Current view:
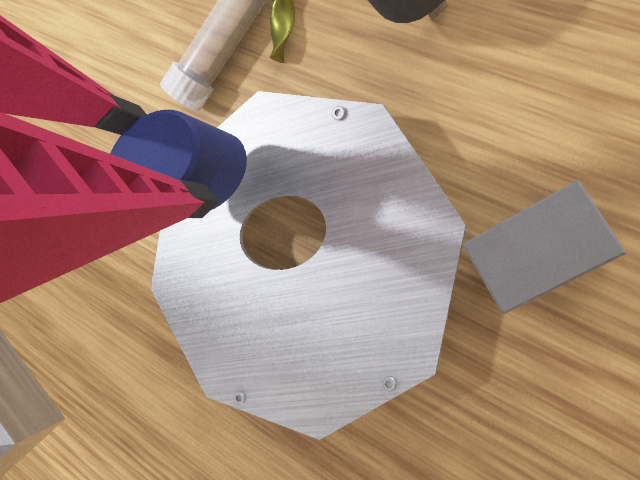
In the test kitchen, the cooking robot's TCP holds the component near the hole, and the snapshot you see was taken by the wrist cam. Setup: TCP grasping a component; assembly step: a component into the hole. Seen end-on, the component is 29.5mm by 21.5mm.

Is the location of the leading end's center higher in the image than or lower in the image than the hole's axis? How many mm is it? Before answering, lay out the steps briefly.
Leading end at [208, 173], hole at [281, 232]
Gap along the axis ≈ 12.5 mm
Pushed straight in, it lands at [230, 177]
Its miss has a component of 49.8 px up in the image
Scale that way ≈ 3.08 px/mm
Offset = 49.8 / 3.08 = 16.2 mm
Answer: 16.2 mm higher

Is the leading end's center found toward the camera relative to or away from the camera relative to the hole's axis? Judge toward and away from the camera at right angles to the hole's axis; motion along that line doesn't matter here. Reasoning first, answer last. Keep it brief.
Leading end at [208, 173], hole at [281, 232]
Gap along the axis ≈ 12.5 mm
Pushed straight in, it lands at [230, 177]
Its miss has a component of 56.3 px away from the camera
Scale that way ≈ 2.66 px/mm
Offset = 56.3 / 2.66 = 21.2 mm
Answer: away

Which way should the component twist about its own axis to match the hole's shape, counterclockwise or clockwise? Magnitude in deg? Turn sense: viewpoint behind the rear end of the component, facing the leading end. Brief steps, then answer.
Across its leading end, its midline runs from [178, 202] to [238, 144]
Matched to the hole, that would run from [169, 182] to [247, 163]
So it's rolled about 30° counterclockwise
Answer: 30° clockwise

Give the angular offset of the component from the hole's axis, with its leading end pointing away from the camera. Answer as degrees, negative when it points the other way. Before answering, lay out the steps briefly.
Leading end at [208, 173]
30 mm back along its center line: [161, 162]
If it were straight, that would be at [141, 161]
The difference has a component of 18.1 px toward the camera
At about 3.01 px/mm, that's 18.1 / 3.01 = 6.0 mm
Its rear end leans asin(6.0 / 30) = 12° that way, so its leading end points away from the camera
Answer: 12
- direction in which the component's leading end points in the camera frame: [0.22, -0.02, 0.97]
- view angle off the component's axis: 24°
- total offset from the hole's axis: 26.6 mm
